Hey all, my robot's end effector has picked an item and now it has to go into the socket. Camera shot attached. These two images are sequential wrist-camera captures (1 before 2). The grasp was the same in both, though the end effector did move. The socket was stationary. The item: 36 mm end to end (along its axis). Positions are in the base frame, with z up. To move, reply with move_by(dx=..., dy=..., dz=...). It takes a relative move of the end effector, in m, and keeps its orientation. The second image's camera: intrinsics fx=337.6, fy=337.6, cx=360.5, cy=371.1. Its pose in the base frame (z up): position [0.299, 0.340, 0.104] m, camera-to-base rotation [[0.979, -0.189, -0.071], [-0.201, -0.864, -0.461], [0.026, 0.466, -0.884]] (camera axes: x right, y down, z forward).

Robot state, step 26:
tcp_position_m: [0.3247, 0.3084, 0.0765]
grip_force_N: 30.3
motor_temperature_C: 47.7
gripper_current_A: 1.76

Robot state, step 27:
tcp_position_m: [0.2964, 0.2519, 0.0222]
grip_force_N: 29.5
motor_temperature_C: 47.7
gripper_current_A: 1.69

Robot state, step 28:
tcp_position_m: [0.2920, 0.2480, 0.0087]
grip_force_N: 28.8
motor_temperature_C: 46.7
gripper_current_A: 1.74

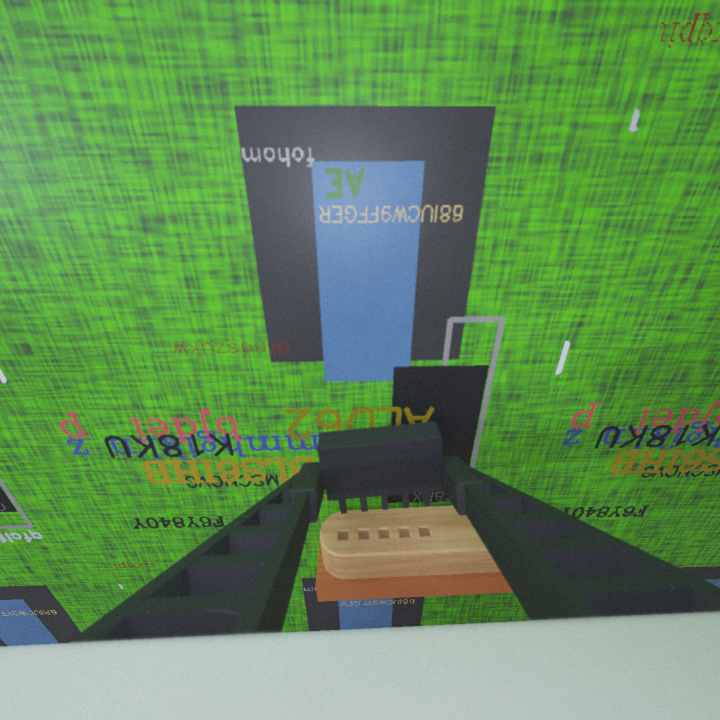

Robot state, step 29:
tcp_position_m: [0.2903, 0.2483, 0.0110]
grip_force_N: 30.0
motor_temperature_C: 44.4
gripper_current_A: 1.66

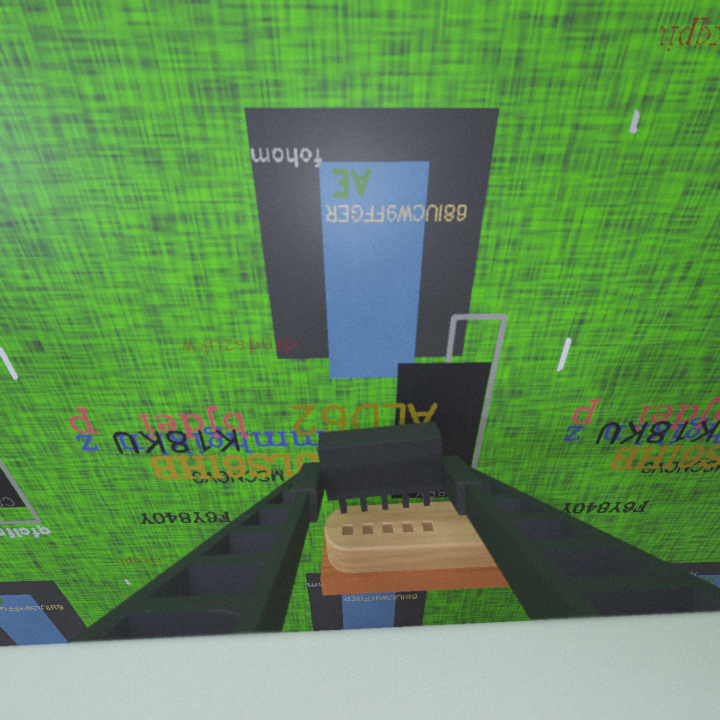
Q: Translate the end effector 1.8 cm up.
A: move_by(dx=0.0000, dy=0.0000, dz=0.0180)
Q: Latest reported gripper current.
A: 1.66 A
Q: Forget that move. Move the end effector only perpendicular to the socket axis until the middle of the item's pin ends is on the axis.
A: move_by(dx=0.0010, dy=-0.0002, dz=0.0012)
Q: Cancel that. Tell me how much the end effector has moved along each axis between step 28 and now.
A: [-0.0017, 0.0003, 0.0023]
